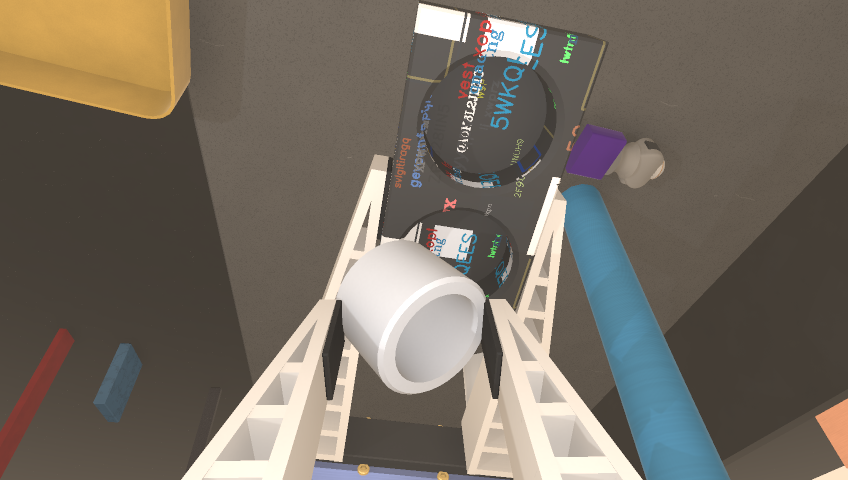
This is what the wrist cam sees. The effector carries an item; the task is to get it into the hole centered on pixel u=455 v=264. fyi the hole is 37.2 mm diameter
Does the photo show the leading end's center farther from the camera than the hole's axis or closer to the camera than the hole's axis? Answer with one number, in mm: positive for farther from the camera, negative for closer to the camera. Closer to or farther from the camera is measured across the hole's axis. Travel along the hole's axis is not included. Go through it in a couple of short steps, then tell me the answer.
Leading end at [389, 294], hole at [455, 264]
Gap along the axis ≈ 11.1 mm
Pushed straight in, it lands at [391, 273]
Its miss has a component of 7.4 px farther from the camera
Scale that way ≈ 2.59 px/mm
Offset = 7.4 / 2.59 = 2.9 mm
Answer: 2.9

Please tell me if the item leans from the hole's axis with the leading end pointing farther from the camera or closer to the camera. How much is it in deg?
Farther, 2°

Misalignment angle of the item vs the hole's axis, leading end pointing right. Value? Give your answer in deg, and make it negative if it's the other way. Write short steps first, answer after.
Leading end at [389, 294]
20 mm back along its center line: [426, 328]
If it were straight, that would be at [386, 339]
The difference has a component of 40.4 px right
At about 3.7 px/mm, that's 40.4 / 3.7 = 10.9 mm
Its rear end leans asin(10.9 / 20) = 33° that way, so its leading end points left
Answer: -33

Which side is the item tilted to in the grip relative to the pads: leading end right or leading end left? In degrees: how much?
Left, 33°

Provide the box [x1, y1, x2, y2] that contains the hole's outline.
[398, 212, 513, 310]

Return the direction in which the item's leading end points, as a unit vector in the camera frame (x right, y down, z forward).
[-0.56, -0.38, 0.73]
